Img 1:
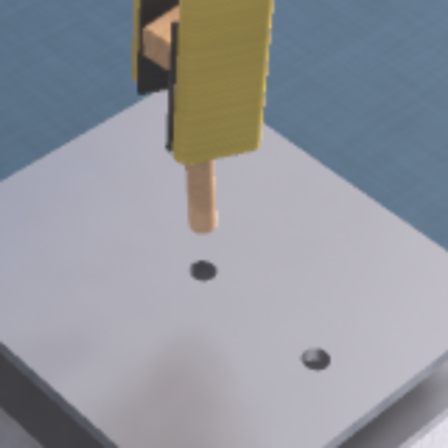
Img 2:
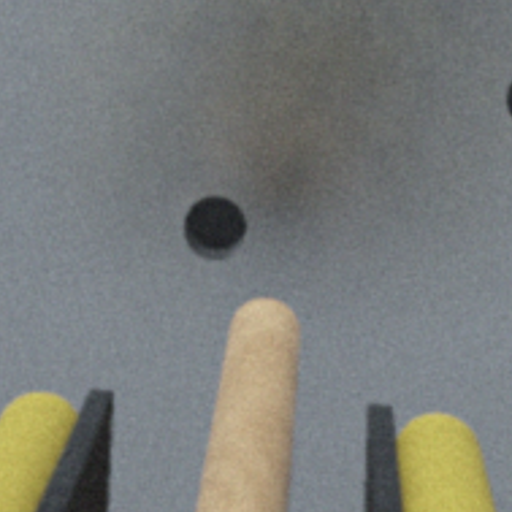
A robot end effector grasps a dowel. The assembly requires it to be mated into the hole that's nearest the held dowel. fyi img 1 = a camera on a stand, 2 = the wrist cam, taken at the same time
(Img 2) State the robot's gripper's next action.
Tilt the dowel's tail end 5° toward the top of the picture, pivoting on its tip. Shift the dowel 7 mm to the left and 4 mm toward the top of the picture. Then guide it straight in.

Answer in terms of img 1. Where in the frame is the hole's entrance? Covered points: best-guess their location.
(203,270)

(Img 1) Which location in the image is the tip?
(202,223)

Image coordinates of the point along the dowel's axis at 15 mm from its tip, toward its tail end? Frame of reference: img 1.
(200,182)

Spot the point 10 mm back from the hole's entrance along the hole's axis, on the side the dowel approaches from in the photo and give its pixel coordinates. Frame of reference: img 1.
(204,244)

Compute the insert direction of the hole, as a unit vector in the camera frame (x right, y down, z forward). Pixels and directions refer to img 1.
[-0.02, 0.79, 0.62]

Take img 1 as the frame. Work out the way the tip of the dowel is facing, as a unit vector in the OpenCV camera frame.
[0.06, 0.77, 0.64]

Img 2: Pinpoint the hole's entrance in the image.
(214,228)

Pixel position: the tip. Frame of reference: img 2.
(265,334)

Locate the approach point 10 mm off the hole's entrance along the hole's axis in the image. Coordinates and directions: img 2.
(208,249)

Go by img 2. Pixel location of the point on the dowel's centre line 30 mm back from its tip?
(247,475)

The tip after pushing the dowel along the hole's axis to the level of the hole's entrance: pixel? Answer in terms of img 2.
(275,266)

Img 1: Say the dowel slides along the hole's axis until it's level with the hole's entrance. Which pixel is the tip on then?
(198,293)

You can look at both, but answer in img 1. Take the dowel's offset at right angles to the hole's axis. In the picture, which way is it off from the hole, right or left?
left

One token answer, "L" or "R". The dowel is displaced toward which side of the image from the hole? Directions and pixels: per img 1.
L

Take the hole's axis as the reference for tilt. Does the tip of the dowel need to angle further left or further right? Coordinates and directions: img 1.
Further left
